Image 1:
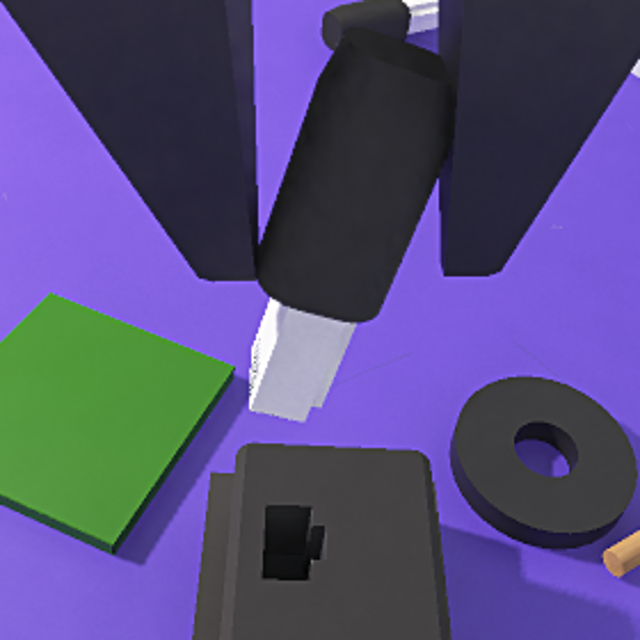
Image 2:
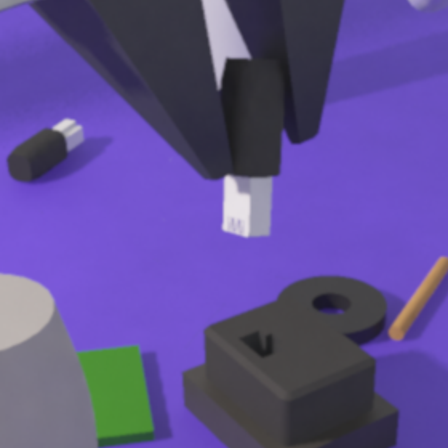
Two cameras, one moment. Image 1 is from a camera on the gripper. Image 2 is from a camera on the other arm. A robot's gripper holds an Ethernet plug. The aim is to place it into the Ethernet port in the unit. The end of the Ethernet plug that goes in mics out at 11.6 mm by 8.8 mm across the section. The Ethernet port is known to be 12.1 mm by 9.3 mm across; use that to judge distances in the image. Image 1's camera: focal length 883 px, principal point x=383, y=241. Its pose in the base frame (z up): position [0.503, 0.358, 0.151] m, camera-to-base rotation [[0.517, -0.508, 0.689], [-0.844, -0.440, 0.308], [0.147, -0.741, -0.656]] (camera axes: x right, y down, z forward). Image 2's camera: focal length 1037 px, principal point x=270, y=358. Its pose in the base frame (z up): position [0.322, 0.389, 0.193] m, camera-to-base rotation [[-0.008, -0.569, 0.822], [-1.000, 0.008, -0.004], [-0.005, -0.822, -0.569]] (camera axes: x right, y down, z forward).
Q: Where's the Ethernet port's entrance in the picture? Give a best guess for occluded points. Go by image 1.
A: x=287, y=541
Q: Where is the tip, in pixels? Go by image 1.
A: x=276, y=386
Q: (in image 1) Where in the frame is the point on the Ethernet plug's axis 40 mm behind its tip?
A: x=394, y=84
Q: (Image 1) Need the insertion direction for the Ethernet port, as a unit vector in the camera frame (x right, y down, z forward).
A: [-0.15, 0.74, 0.66]
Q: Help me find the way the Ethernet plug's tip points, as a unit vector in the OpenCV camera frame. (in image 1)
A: [-0.35, 0.84, 0.41]
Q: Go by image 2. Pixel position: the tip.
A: x=246, y=233
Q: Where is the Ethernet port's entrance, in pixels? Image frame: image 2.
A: x=260, y=344
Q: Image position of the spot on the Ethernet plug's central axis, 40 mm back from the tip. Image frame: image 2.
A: x=252, y=72
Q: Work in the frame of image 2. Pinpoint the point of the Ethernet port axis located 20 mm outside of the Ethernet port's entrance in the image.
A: x=259, y=282
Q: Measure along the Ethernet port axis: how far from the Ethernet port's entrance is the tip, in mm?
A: 36 mm
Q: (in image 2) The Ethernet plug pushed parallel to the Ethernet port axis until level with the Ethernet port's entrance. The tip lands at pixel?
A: x=248, y=349
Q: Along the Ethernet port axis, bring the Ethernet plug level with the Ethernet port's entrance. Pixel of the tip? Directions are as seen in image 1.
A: x=259, y=541
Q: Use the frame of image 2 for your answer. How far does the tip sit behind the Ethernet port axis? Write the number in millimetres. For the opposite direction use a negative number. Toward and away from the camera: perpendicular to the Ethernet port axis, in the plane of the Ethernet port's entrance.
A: -2
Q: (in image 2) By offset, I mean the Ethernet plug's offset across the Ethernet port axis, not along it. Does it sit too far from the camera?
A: No.
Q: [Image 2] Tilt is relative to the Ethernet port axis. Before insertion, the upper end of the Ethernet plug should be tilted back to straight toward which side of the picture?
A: Left
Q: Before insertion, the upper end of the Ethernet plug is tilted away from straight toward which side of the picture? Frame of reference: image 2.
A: Right
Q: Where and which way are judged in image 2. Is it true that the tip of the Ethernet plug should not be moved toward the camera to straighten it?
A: Yes
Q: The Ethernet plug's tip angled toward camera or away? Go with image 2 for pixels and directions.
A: toward
